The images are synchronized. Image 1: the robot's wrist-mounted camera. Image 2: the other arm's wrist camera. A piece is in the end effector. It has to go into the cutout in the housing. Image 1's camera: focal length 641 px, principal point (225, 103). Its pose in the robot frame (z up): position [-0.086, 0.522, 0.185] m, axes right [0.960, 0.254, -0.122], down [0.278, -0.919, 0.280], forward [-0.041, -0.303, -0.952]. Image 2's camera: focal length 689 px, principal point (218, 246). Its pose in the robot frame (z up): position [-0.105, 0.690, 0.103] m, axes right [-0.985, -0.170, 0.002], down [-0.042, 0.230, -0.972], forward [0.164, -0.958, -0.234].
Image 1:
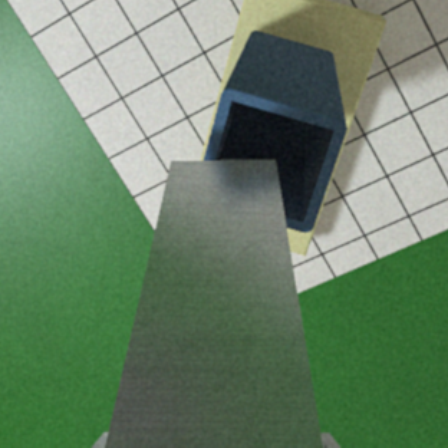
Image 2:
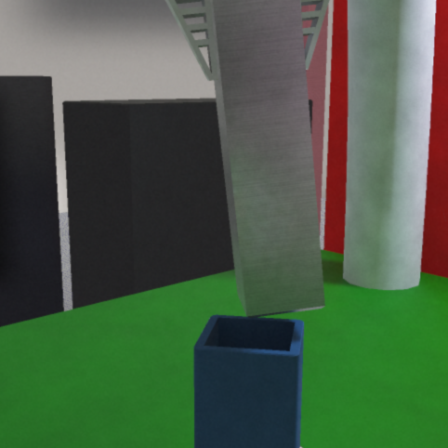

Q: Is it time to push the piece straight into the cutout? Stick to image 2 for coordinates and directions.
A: No. Swing the piece's tail end 7° right, pivoting on its tip. Twist it 15° clockwise, as seen from its tail end. Shift the piece 10.2 mm left and 12.1 mm to the near side. Then slide it straight in.
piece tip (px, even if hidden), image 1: (223, 205)
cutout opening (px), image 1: (268, 163)
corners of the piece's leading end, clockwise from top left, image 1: (175, 162), (270, 162), (269, 246), (178, 246)
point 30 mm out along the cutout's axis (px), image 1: (261, 208)
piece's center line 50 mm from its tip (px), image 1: (220, 315)
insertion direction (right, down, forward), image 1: [0.12, -0.28, 0.95]
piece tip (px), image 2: (279, 302)
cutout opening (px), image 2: (251, 333)
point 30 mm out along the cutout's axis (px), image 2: (252, 253)
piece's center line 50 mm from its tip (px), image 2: (266, 172)
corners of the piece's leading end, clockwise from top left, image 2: (241, 297), (306, 289), (321, 308), (250, 318)
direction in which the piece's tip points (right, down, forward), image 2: [0.11, 0.97, 0.22]
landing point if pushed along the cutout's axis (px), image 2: (279, 322)
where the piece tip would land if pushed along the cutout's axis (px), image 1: (226, 193)
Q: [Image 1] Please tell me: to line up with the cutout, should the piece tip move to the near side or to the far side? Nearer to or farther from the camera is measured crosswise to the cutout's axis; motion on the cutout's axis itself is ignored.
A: near side
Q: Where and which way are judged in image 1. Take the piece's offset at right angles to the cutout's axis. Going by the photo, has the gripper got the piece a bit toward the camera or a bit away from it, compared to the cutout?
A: A bit away from the camera, 12.5 mm.
